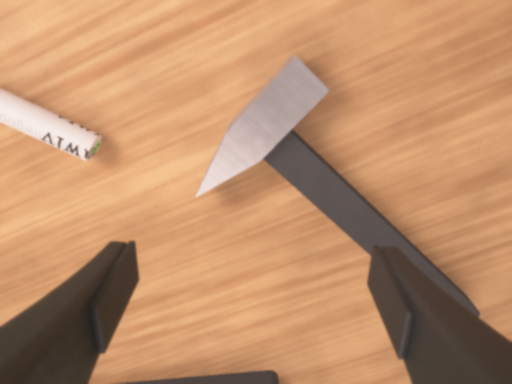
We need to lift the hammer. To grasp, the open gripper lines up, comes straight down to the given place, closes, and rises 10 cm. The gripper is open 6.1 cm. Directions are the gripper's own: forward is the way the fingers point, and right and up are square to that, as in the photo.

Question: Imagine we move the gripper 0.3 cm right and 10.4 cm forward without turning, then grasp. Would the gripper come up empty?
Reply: No
